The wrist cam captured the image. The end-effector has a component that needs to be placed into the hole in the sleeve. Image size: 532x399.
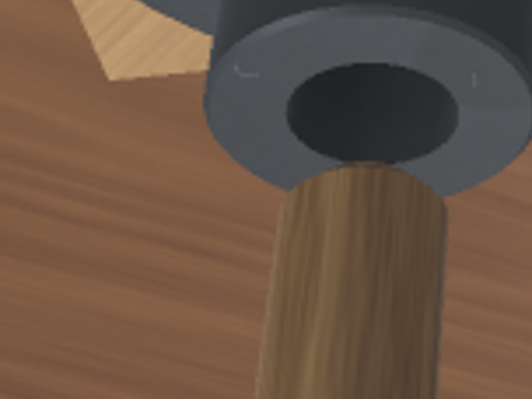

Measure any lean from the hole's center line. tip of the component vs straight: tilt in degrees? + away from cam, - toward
+2°
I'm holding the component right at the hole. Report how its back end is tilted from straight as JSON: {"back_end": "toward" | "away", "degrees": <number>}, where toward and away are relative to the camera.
{"back_end": "toward", "degrees": 2}
